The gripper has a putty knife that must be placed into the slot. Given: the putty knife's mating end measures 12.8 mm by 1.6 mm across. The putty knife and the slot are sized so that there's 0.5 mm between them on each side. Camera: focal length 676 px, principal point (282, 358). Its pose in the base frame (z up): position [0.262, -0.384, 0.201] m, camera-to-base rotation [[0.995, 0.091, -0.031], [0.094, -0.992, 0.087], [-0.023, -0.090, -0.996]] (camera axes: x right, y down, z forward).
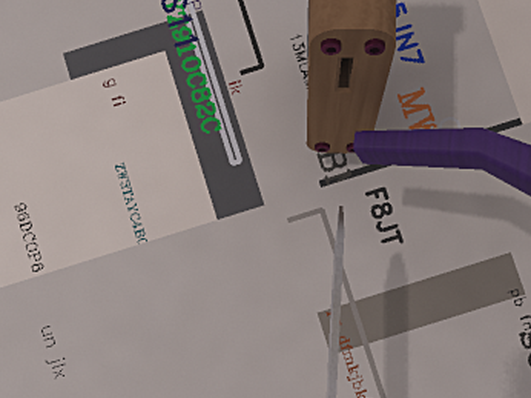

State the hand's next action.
Tilt the putty knife's tail end 8° away from the viewer, pivoting on its tip. Shift the putty knife 1 mm to the right and 4 mm toward the viewer. Then slide it straight in.
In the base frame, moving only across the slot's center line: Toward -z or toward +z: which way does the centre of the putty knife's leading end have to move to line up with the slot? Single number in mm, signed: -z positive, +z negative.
-4
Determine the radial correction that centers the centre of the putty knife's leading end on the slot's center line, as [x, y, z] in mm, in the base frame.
[0.5, 0.0, 4.1]
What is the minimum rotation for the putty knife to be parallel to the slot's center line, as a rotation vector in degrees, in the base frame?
[7, 1, 2]
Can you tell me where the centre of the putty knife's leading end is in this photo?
(340, 210)
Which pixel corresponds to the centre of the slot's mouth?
(345, 76)
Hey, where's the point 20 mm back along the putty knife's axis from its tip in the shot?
(336, 294)
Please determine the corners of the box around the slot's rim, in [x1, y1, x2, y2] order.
[337, 59, 353, 90]
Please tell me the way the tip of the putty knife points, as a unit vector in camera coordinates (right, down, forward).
[0.07, -0.97, 0.22]
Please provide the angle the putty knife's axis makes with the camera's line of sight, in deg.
65
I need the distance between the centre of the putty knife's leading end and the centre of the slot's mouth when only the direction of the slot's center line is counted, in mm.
30
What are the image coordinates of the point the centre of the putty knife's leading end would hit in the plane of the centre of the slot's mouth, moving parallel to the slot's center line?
(342, 84)
